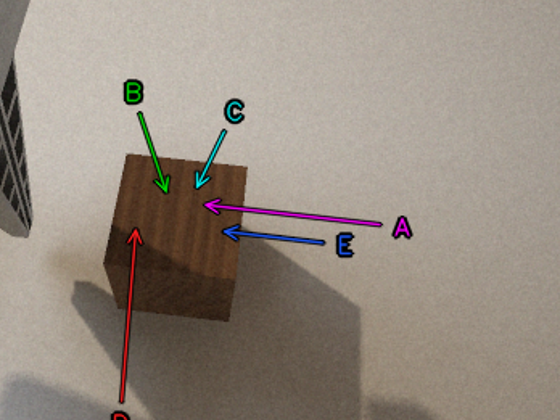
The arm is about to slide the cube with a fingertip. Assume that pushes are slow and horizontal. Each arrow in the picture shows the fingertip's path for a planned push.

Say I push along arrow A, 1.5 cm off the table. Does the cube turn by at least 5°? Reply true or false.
true
